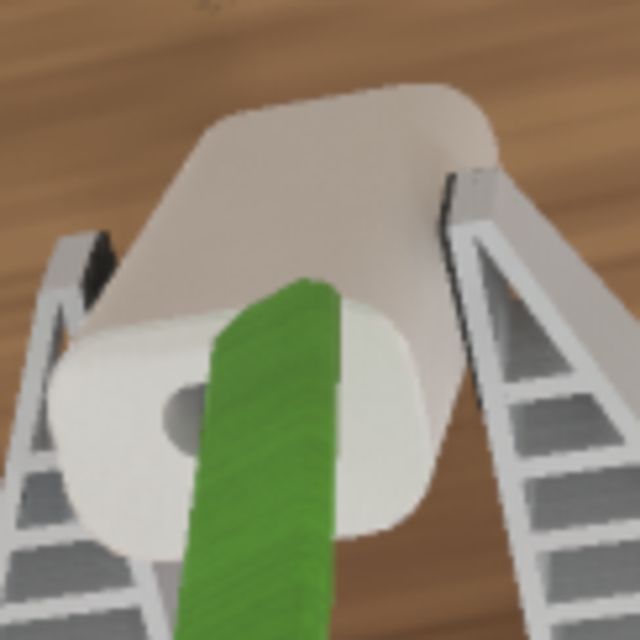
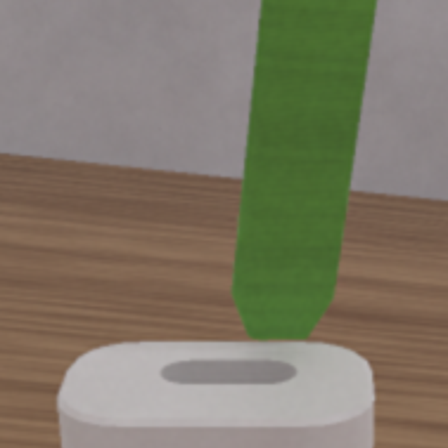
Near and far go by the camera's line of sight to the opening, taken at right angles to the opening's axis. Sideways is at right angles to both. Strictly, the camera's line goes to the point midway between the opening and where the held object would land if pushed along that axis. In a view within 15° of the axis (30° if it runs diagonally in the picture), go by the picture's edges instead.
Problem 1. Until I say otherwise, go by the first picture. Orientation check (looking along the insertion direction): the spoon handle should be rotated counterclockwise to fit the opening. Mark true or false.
False

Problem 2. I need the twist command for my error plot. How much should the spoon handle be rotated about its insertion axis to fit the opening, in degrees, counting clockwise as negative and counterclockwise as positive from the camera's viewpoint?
-18°

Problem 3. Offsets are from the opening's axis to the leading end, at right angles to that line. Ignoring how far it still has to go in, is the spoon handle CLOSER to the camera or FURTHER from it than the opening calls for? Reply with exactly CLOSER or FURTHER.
CLOSER

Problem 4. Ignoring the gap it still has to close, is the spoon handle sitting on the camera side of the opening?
Yes

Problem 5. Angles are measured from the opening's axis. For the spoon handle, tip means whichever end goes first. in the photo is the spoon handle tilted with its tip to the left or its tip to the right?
left
